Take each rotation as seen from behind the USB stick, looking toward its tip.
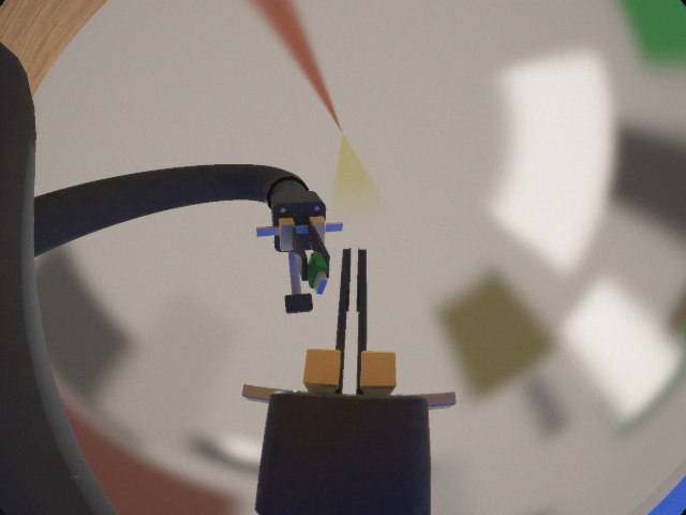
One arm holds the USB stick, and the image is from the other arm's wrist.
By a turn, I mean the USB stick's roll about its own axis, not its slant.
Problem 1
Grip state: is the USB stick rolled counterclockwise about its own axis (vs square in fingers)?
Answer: Yes
